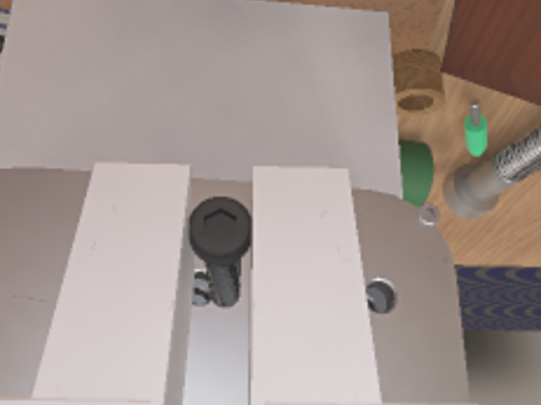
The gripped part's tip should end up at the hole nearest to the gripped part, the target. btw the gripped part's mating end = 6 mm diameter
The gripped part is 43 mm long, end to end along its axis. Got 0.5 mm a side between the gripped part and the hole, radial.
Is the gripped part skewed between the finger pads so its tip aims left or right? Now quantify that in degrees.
0°

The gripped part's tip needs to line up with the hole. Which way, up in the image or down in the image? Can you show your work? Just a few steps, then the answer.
Tip at [225, 293], hole at [199, 287]
Gap along the axis ≈ 10.7 mm
Pushed straight in, it lands at [220, 305]
Its miss has a component of 17.7 px down in the image
Scale that way ≈ 4.74 px/mm
Offset = 17.7 / 4.74 = 3.7 mm
=> Up

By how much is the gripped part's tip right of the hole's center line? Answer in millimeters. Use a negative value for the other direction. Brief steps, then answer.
Tip at [225, 293], hole at [199, 287]
Gap along the axis ≈ 10.7 mm
Pushed straight in, it lands at [220, 305]
Its miss has a component of 21.3 px right
Scale that way ≈ 4.75 px/mm
Offset = 21.3 / 4.75 = 4.5 mm
=> +4.5

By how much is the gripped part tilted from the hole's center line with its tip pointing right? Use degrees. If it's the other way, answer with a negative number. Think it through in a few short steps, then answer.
Tip at [225, 293]
30 mm back along its center line: [222, 250]
If it were straight, that would be at [243, 249]
The difference has a component of 21.1 px left
At about 6.35 px/mm, that's 21.1 / 6.35 = 3.3 mm
Its tail end leans asin(3.3 / 30) = 6° that way, so its tip points right
=> +6

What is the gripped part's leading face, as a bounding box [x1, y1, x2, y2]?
[210, 279, 239, 308]

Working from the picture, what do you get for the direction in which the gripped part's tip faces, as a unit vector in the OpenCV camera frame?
[-0.03, 0.42, 0.91]

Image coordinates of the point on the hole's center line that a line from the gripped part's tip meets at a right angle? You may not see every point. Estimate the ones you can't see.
[203, 274]
